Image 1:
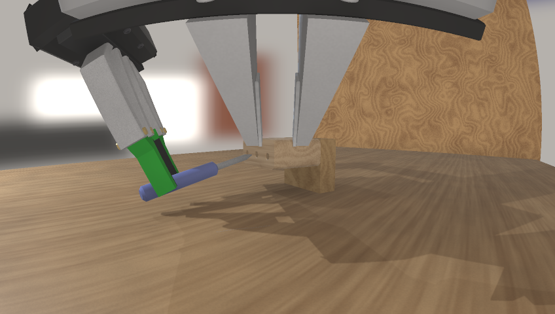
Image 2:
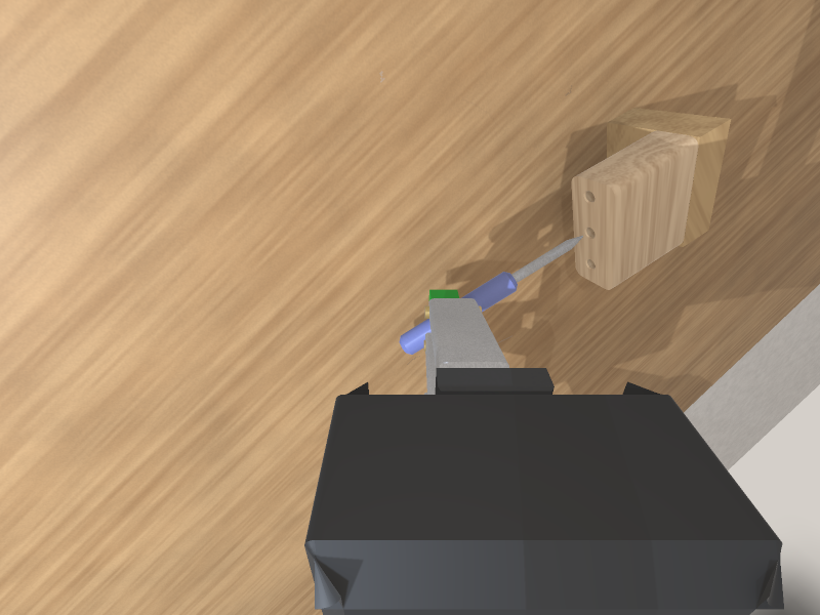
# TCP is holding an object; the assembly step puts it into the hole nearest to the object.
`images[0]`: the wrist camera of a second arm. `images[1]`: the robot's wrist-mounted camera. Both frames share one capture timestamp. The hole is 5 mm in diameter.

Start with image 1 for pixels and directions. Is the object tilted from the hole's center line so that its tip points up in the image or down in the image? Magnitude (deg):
Up, 13 degrees
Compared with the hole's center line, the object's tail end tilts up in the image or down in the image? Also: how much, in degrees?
Down, 13 degrees
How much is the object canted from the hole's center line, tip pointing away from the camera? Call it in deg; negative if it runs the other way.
+11
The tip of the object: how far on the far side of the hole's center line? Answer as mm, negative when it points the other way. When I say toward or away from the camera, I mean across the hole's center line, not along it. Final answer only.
+0.6
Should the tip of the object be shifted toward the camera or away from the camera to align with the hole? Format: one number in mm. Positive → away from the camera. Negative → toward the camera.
-0.6
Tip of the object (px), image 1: [251, 154]
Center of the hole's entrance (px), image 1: [256, 154]
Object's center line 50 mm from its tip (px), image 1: [200, 173]
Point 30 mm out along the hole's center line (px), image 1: [222, 156]
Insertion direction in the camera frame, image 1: [0.85, -0.05, 0.53]
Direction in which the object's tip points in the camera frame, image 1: [0.70, -0.27, 0.66]
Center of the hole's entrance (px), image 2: [589, 233]
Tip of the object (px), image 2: [582, 236]
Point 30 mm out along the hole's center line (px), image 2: [537, 264]
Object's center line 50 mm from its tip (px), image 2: [487, 294]
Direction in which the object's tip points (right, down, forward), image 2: [0.84, -0.53, -0.12]
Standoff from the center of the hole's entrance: 4.0 mm
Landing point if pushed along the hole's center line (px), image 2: [589, 231]
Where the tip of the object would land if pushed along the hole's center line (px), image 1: [256, 154]
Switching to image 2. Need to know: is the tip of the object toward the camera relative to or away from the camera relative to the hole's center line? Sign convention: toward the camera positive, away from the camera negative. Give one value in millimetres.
+0.3
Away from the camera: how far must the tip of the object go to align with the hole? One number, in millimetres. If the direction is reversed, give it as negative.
+0.3
